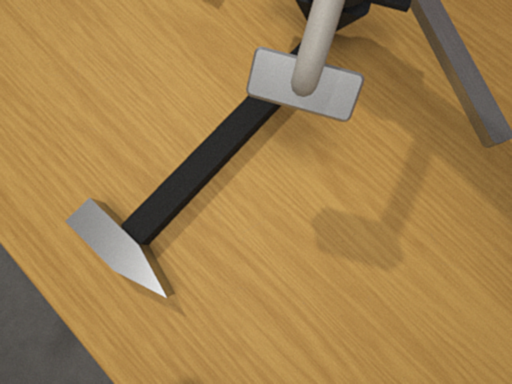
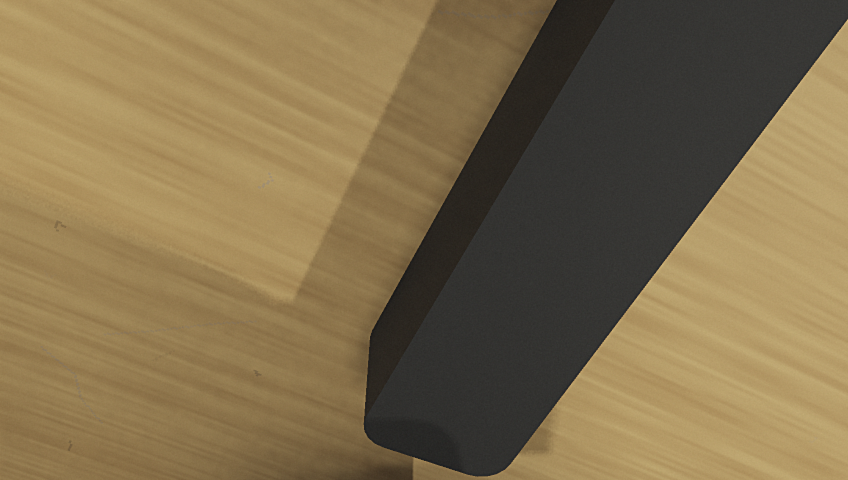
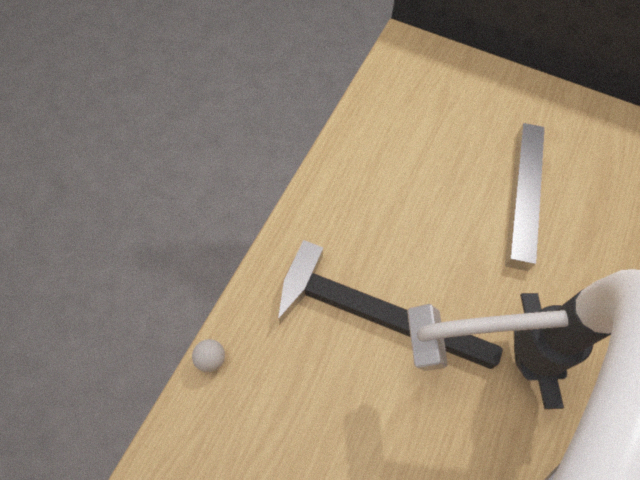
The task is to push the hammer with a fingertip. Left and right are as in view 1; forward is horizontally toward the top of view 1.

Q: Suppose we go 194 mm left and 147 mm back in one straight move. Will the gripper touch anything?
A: Yes
